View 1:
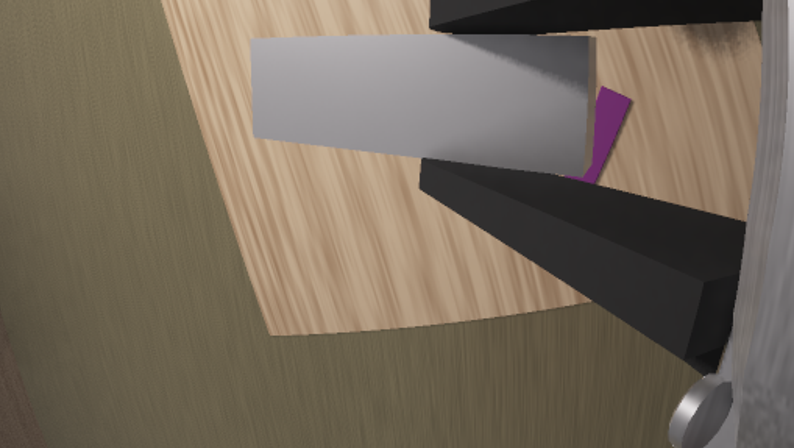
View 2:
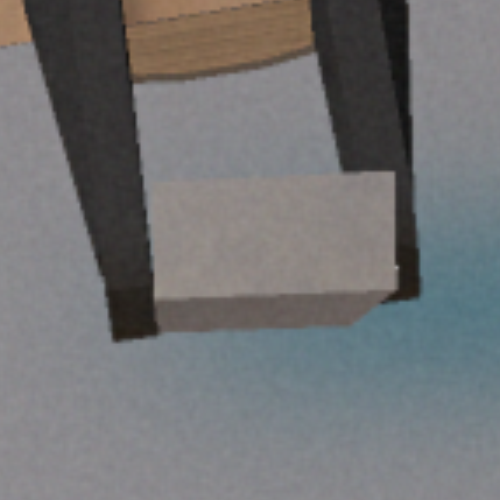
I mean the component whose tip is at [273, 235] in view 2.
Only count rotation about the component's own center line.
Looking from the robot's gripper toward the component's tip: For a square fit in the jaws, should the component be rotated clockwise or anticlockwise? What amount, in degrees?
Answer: 6.2° clockwise
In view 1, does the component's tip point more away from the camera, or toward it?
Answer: Away
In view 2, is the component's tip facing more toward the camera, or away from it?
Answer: Toward
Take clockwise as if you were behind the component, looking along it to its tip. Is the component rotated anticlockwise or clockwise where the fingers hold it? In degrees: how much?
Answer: 6.2° anticlockwise
